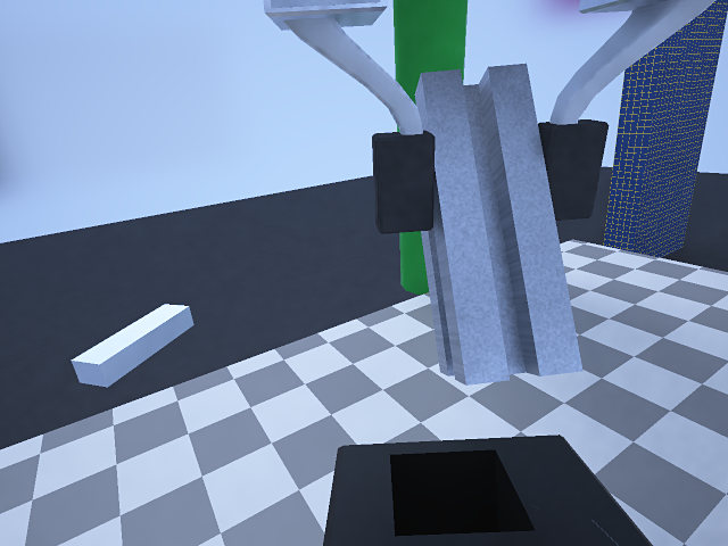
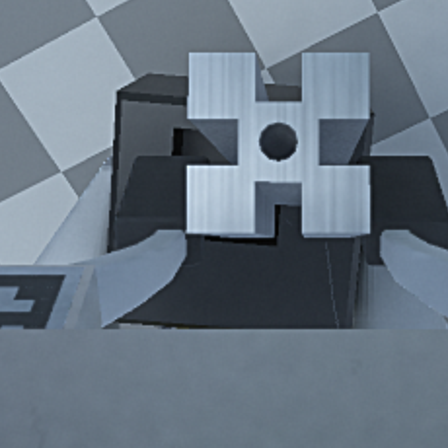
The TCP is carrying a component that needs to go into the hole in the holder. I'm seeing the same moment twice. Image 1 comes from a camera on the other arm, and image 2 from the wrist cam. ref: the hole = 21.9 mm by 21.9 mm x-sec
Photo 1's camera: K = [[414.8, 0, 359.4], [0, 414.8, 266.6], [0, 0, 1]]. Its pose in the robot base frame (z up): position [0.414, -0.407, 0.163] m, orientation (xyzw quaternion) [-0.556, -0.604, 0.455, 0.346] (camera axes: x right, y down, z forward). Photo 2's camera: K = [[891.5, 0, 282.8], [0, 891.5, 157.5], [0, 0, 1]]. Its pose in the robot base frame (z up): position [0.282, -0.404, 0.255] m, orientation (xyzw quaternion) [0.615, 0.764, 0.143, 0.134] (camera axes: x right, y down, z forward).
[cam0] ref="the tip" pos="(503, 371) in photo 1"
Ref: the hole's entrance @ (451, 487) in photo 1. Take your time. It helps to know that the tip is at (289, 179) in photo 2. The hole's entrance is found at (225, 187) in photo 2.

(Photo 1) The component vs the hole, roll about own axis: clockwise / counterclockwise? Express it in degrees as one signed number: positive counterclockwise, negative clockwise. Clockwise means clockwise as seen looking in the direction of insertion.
5
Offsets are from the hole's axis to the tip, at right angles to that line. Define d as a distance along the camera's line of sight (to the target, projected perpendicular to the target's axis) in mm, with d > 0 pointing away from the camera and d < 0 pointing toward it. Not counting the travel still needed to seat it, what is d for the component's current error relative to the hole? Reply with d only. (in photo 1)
8.9
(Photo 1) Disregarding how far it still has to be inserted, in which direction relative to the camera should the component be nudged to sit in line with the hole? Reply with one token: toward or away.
toward
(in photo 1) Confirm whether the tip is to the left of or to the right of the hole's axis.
right
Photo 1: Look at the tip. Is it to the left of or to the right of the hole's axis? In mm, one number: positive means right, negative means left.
10.0
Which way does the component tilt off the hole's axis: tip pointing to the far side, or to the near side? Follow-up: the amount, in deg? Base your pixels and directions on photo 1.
near side, 15°
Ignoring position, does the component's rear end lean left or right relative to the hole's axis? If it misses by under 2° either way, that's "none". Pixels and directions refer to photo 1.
left
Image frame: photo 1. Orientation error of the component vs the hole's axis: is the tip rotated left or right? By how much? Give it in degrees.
right, 6°
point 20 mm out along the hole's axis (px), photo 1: (446, 383)
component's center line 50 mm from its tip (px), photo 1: (464, 126)
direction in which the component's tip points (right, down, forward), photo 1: [0.11, 0.98, -0.14]
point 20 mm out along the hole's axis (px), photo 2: (218, 211)
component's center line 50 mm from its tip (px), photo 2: (280, 148)
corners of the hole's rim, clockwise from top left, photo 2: (173, 127), (286, 137), (277, 246), (166, 237)
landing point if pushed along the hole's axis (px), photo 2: (288, 160)
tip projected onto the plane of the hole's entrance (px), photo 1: (505, 462)
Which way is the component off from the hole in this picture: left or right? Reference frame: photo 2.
right
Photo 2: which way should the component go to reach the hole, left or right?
left
